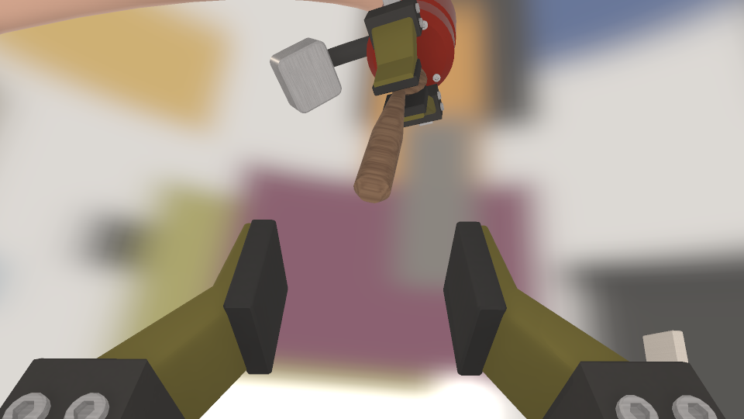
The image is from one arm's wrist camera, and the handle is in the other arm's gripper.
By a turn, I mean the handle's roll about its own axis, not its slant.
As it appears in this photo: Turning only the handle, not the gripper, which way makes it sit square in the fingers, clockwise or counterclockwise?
Counterclockwise
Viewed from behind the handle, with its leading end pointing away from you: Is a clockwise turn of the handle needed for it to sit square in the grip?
Yes
